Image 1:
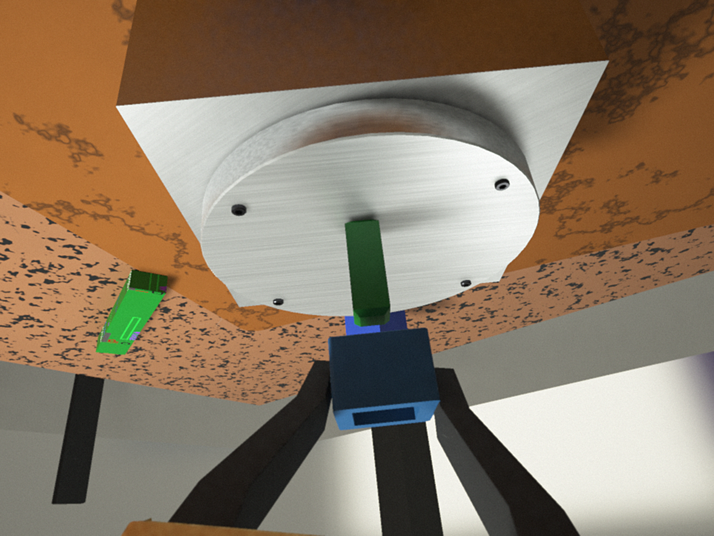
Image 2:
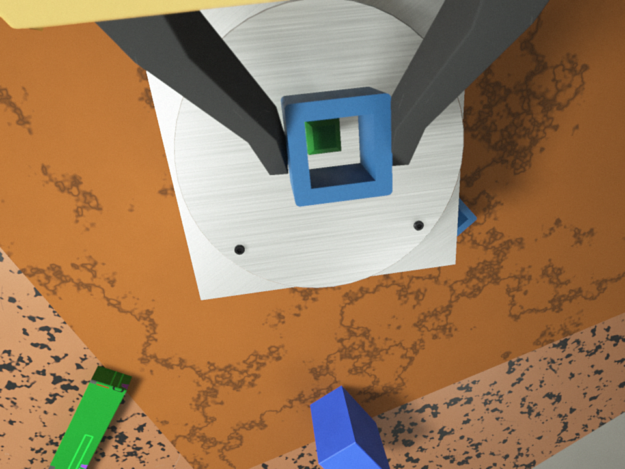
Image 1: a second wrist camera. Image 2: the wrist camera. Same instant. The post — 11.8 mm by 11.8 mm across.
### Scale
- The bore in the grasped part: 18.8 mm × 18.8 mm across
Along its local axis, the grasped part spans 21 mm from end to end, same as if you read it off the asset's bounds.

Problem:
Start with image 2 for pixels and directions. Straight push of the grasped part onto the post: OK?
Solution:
Yes. It's lined up and straight, so guide it straight on.
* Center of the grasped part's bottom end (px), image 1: (377, 348)
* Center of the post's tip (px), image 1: (372, 321)
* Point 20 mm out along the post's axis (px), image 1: (379, 382)
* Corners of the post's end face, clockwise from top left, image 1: (360, 317), (384, 315), (384, 324), (360, 326)
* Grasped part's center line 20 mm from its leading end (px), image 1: (385, 414)
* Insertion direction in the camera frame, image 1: [-0.09, -0.88, 0.47]
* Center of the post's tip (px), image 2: (324, 137)
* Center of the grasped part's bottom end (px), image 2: (329, 137)
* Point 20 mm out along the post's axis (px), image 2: (333, 150)
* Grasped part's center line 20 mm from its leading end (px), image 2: (341, 151)
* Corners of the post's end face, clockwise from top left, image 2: (312, 127), (335, 124), (336, 147), (314, 150)
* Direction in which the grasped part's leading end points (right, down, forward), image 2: [-0.12, -0.40, 0.91]
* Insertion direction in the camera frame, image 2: [-0.12, -0.40, 0.91]
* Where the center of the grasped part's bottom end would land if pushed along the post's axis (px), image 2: (325, 132)
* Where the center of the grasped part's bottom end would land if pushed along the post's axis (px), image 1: (374, 318)
